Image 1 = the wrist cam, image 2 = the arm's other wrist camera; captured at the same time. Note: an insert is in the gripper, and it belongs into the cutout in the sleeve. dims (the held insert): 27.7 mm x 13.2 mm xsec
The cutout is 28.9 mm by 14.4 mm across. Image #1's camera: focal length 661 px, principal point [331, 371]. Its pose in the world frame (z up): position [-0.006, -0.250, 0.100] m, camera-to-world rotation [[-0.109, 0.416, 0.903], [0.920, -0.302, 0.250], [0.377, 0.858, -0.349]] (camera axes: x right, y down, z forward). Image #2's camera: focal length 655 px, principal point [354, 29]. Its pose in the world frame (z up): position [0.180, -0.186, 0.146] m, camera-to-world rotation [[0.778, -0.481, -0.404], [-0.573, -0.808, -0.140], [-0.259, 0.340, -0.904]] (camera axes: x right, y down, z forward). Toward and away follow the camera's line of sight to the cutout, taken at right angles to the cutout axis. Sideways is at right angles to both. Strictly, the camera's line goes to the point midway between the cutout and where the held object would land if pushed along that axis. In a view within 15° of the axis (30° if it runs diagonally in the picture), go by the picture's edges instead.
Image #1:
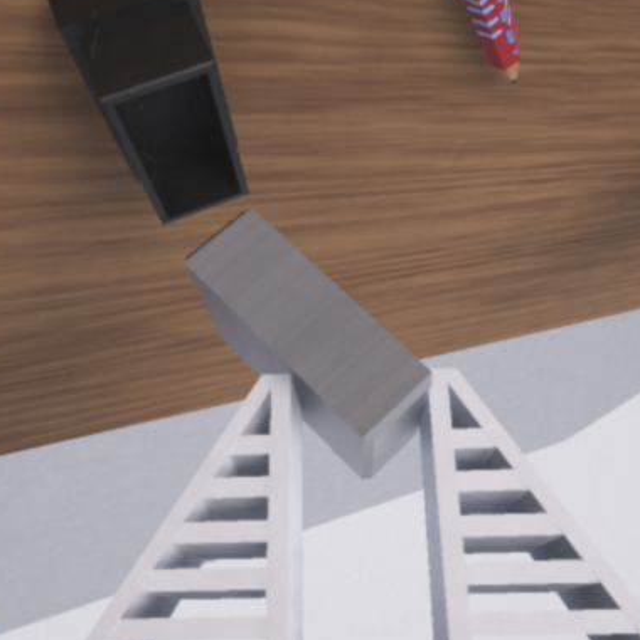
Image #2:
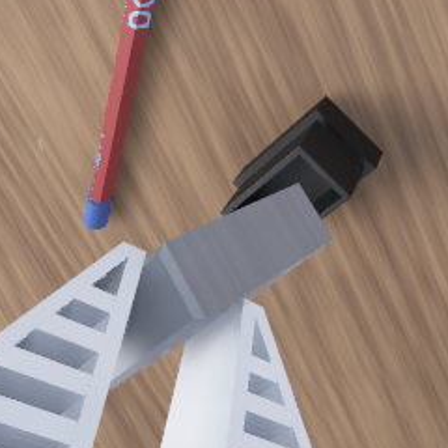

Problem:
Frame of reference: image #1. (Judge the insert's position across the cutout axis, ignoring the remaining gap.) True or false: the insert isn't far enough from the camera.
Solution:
False
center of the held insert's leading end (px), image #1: [230, 275]
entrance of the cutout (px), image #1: [185, 154]
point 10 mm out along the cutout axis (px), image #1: [204, 200]
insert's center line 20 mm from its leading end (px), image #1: [311, 353]
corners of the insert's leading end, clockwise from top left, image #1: [186, 256], [242, 211], [264, 289], [220, 327]
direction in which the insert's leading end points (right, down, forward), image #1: [-0.69, -0.67, 0.28]
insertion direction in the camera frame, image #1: [-0.38, -0.86, 0.35]
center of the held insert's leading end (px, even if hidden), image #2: [276, 241]
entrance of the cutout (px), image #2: [282, 206]
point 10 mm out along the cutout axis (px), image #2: [266, 231]
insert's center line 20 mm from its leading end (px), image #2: [212, 277]
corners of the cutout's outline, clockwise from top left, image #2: [226, 215], [299, 154], [342, 197], [267, 254]
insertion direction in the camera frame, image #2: [0.26, -0.34, 0.90]
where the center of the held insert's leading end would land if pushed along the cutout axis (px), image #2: [306, 190]
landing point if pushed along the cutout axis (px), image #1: [194, 187]

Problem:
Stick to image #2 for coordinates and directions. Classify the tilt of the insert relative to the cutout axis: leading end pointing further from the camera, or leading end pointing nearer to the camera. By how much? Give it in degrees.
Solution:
7.2° further

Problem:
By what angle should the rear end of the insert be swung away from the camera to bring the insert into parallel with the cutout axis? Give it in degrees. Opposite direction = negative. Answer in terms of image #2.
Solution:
7.2
